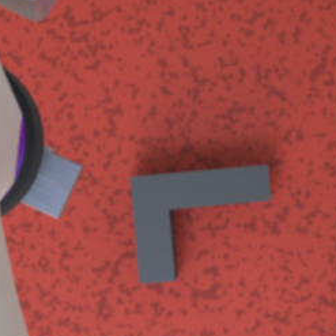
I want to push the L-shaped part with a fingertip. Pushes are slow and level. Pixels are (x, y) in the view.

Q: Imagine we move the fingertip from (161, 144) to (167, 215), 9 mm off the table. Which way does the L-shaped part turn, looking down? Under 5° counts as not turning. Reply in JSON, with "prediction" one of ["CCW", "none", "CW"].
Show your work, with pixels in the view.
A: In the view, it goes mostly down.
The center of mass is at (186, 207).
The push's line passes left of the center of mass.
Pushing down, left of the center of mass, turns it counterclockwise.
Answer: {"prediction": "CCW"}
